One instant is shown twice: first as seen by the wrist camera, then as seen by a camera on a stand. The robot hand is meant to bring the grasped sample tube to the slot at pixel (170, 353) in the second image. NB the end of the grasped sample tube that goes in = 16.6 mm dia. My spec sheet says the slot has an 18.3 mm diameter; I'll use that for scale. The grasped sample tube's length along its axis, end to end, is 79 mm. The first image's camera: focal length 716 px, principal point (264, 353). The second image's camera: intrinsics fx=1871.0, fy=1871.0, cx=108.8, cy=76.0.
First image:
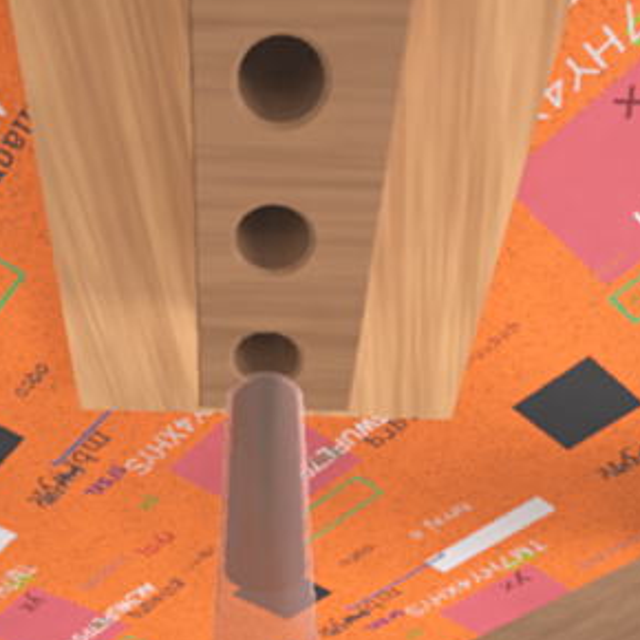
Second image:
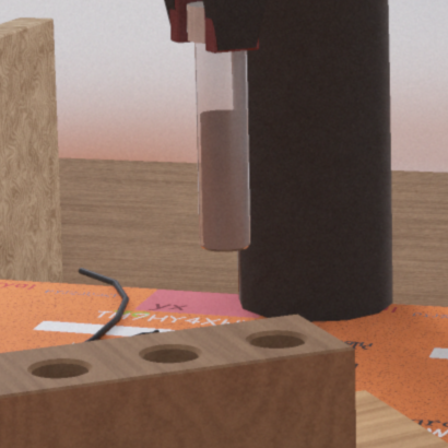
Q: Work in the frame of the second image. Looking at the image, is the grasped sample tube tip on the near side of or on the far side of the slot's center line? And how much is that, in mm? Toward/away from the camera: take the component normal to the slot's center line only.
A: Far side, 6.0 mm
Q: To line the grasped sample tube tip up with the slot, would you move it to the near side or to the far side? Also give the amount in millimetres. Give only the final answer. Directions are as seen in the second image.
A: Near side, 6.0 mm
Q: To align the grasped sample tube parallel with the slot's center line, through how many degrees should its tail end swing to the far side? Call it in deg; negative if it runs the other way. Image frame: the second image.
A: 0
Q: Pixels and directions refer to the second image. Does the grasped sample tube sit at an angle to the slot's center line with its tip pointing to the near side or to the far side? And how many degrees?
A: 0°
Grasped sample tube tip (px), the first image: (264, 396)
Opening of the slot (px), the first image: (272, 241)
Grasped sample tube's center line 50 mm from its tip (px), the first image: (264, 601)
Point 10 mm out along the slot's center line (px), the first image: (273, 263)
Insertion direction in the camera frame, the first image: [0.00, -0.64, 0.77]
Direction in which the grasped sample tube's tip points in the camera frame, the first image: [0.00, -0.64, 0.77]
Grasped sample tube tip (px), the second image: (224, 246)
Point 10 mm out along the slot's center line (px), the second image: (169, 323)
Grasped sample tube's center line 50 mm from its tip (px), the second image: (221, 94)
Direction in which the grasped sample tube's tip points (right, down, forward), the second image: [0.03, 0.99, 0.15]
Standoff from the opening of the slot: 33.9 mm
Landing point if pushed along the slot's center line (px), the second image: (227, 347)
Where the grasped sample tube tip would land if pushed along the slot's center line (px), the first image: (264, 306)
